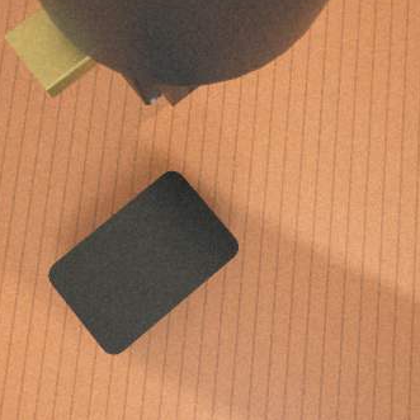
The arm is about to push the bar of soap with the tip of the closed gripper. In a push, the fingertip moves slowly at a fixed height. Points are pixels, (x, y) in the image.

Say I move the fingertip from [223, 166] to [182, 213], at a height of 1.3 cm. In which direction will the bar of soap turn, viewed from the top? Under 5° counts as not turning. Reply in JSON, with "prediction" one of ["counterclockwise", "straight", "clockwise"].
{"prediction": "straight"}
